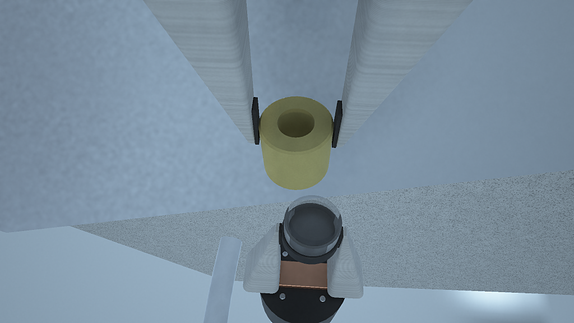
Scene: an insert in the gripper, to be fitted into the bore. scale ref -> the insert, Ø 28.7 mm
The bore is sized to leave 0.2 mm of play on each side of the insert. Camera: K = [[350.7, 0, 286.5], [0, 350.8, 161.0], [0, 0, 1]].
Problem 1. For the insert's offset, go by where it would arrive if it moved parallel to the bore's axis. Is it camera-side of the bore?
Yes.
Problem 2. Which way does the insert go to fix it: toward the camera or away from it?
Away from the camera, 2.3 mm.
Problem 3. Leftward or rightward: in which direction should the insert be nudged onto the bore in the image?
Rightward
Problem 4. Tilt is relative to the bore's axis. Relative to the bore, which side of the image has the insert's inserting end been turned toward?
Right
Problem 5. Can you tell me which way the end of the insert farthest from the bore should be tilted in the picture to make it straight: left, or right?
Right
